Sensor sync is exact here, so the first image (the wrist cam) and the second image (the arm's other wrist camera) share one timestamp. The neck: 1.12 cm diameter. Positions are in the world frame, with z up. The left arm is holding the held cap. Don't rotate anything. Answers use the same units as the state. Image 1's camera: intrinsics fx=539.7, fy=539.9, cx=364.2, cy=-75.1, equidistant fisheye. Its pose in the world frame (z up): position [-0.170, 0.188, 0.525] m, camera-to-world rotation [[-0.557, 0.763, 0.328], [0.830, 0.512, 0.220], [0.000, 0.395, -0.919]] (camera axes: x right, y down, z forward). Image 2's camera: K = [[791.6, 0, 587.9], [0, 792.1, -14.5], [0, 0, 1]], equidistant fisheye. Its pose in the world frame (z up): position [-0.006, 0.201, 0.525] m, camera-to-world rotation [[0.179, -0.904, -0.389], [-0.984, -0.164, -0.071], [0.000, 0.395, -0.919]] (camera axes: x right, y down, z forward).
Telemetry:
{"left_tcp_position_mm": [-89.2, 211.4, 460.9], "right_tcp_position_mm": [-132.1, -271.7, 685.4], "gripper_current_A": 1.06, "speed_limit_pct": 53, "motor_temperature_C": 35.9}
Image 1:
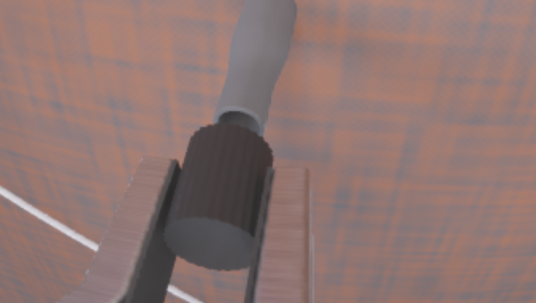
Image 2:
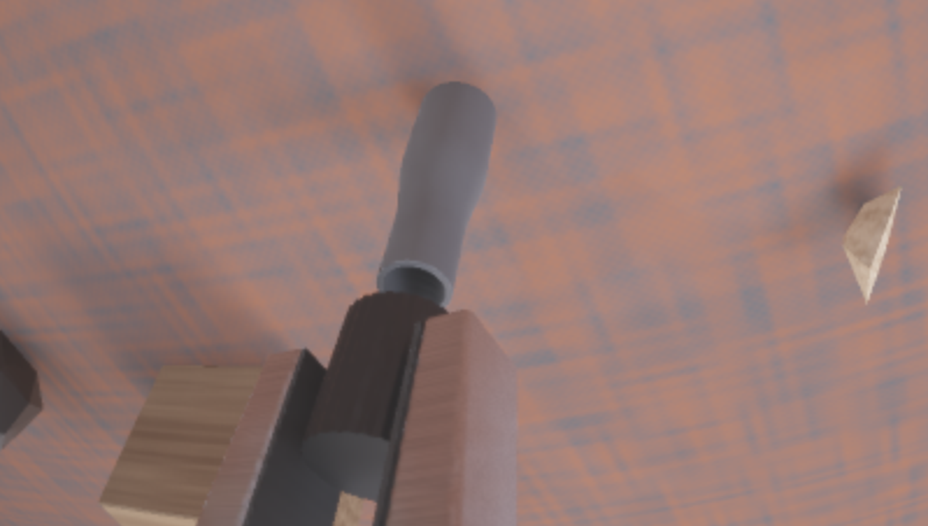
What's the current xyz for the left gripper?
[-89.2, 211.4, 460.9]
